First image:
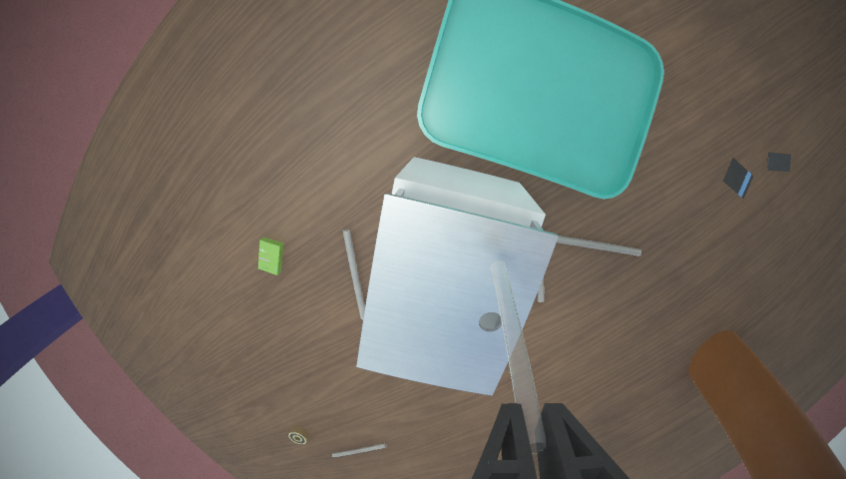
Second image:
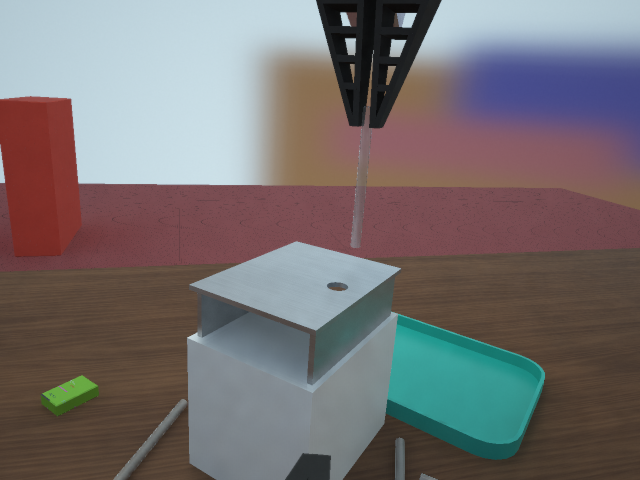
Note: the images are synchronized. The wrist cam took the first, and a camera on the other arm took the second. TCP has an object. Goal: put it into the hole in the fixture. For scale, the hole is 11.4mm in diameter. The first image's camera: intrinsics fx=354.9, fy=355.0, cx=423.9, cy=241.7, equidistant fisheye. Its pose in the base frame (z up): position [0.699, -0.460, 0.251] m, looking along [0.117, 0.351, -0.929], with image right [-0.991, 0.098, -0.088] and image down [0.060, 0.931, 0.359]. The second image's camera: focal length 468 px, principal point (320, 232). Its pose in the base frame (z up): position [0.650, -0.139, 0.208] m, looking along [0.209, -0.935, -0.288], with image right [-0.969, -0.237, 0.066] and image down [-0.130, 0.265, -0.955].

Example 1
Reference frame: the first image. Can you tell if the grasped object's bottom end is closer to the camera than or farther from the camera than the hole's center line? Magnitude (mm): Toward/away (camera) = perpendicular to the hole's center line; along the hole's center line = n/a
closer, 34.1 mm

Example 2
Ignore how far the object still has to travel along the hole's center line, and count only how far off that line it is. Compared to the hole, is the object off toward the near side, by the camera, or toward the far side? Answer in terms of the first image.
Toward the near side, 34.1 mm.

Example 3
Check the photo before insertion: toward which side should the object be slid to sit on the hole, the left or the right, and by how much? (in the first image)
The left, 7.4 mm

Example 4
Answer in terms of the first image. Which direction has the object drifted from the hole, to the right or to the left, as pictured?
It has drifted to the right.

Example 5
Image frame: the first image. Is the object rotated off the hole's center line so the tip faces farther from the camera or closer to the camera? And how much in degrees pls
closer, 7°

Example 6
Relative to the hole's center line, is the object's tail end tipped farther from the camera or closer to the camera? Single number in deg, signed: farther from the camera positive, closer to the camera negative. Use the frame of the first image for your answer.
7
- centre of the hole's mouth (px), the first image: (490, 322)
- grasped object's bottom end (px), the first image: (498, 266)
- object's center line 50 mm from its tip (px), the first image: (518, 357)
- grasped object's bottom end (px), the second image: (355, 245)
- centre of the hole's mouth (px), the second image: (337, 286)
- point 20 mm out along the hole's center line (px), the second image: (340, 250)
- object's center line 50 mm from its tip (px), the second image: (363, 163)
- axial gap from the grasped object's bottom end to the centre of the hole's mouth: 12.2 mm
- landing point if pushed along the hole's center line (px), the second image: (353, 265)
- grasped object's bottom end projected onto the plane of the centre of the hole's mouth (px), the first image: (495, 254)
